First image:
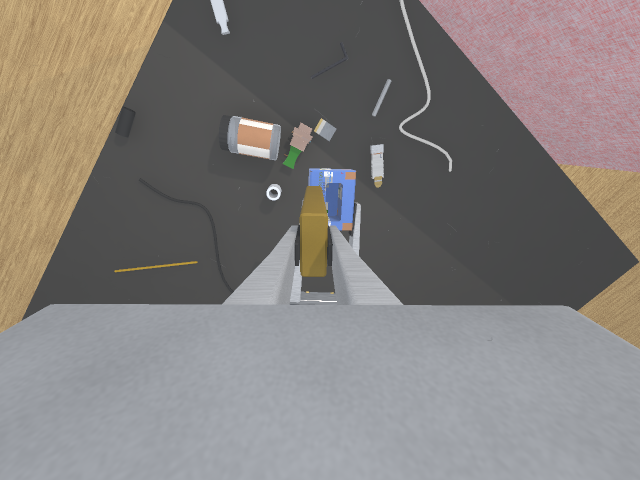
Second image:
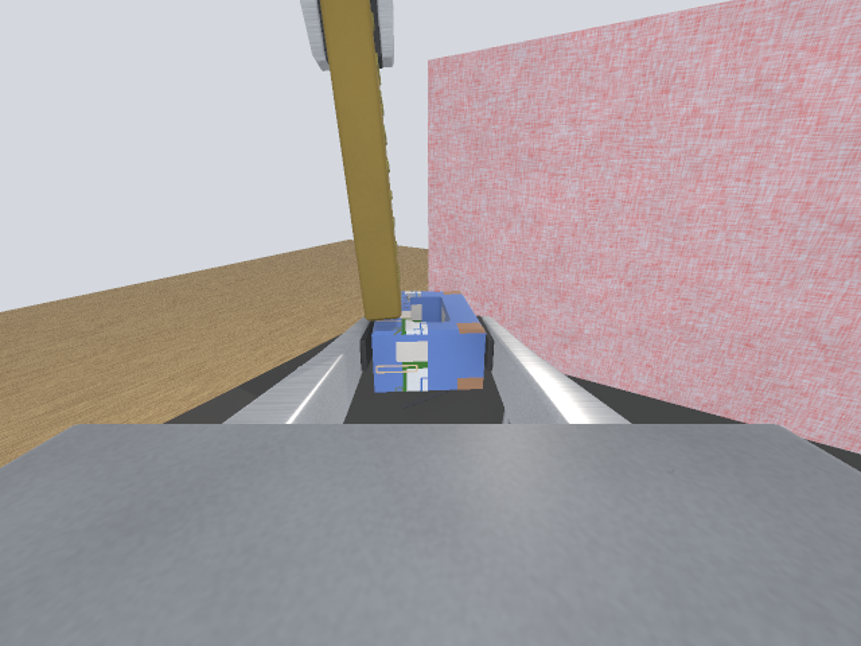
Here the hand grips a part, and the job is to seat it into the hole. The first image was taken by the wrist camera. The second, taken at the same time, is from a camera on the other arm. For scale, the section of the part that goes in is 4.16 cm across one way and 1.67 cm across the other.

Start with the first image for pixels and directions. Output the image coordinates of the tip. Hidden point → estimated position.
(313, 205)
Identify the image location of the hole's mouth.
(333, 202)
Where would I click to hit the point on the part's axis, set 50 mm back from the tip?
(313, 215)
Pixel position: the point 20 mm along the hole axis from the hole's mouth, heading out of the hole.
(336, 206)
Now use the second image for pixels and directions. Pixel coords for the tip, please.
(385, 307)
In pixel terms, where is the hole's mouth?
(428, 307)
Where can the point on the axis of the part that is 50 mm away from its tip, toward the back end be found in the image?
(372, 203)
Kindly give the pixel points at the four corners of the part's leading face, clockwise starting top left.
(373, 297), (398, 295), (399, 318), (368, 321)
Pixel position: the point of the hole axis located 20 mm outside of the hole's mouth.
(428, 269)
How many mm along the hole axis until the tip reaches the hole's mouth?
1.6 mm
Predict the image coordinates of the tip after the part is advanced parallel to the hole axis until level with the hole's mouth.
(385, 310)
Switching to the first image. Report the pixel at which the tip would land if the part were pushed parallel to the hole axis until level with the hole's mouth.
(313, 204)
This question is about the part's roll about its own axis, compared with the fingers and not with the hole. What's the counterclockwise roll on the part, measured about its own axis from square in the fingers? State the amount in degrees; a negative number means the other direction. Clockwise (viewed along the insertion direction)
0
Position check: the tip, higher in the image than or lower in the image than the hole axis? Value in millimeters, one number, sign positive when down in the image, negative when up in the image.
1.9
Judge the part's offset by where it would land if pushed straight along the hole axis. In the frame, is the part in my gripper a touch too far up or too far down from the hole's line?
down
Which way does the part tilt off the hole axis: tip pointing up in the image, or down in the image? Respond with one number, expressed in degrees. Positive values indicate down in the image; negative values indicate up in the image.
0
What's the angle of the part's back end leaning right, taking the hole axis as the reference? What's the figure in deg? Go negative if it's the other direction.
-4
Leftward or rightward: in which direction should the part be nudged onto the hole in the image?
Rightward
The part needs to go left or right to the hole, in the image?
Right
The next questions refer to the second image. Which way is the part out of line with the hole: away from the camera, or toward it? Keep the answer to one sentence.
It is out of line toward the camera.
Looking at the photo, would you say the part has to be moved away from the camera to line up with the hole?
Yes
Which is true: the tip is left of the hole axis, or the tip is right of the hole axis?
Left
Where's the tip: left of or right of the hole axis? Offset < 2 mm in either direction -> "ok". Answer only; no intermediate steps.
Left
